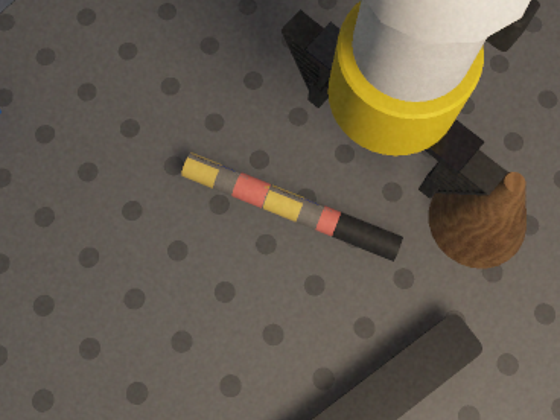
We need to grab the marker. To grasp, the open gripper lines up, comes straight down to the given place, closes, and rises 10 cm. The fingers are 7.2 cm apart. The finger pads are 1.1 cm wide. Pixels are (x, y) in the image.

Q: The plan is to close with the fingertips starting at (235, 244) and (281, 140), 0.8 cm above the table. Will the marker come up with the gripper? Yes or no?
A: Yes
